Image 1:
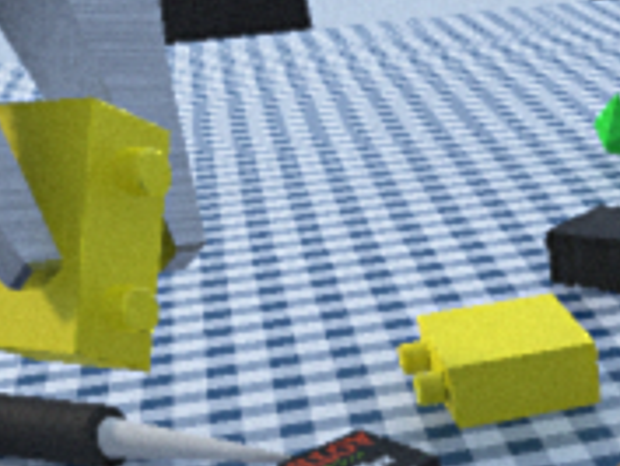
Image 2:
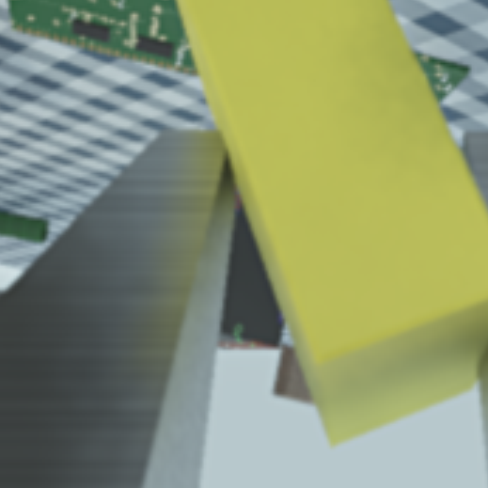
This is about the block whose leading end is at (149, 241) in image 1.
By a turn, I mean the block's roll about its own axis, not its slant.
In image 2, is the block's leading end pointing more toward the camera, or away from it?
Away
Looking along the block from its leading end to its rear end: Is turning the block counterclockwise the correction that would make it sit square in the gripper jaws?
Yes
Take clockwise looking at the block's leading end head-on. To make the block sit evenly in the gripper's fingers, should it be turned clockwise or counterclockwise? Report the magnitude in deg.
21° counterclockwise
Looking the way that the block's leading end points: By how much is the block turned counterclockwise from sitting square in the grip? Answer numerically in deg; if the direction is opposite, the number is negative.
21
